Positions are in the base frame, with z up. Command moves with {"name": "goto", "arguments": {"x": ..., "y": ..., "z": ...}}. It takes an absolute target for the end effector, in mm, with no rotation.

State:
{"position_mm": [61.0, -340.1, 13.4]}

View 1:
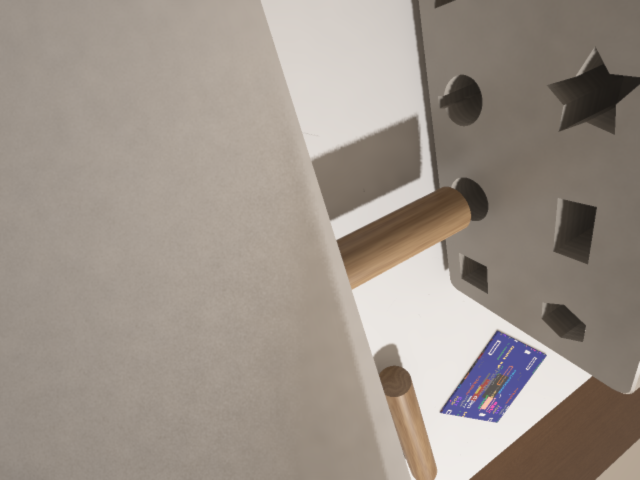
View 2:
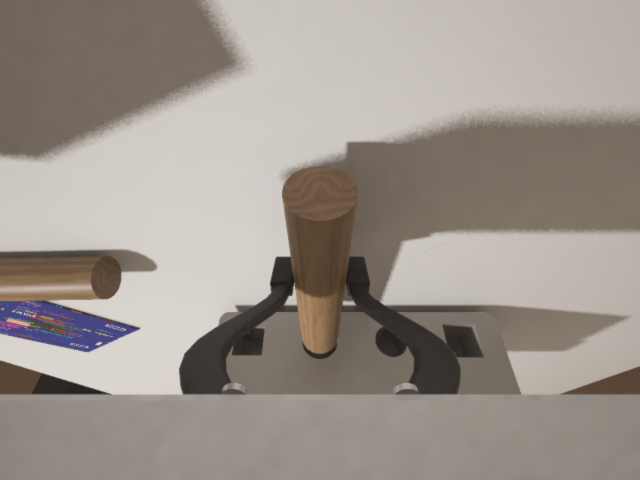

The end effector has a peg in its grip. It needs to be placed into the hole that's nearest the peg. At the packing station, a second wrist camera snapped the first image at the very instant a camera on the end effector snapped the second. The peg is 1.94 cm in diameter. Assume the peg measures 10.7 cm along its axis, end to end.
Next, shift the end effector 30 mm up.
{"name": "goto", "arguments": {"x": 61.0, "y": -340.1, "z": 43.4}}
